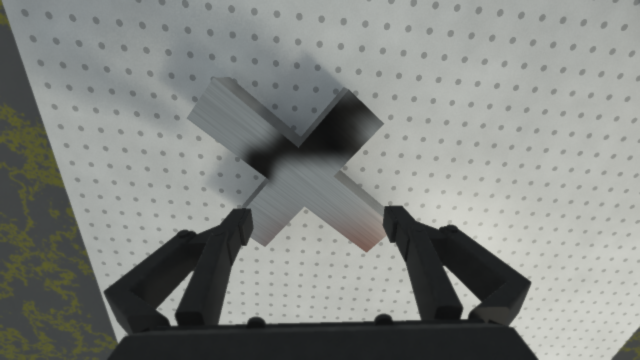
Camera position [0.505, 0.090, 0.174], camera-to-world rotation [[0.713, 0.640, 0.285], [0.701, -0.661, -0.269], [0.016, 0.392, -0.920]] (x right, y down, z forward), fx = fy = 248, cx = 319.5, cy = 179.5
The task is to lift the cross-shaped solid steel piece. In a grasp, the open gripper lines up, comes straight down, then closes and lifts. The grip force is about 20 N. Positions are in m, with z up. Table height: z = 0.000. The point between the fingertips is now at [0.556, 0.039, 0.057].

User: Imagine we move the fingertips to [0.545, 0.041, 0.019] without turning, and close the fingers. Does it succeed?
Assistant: Yes

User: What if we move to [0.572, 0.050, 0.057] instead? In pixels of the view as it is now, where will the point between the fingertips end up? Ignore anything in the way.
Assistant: [353, 222]

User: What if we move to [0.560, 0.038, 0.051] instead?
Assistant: [321, 216]
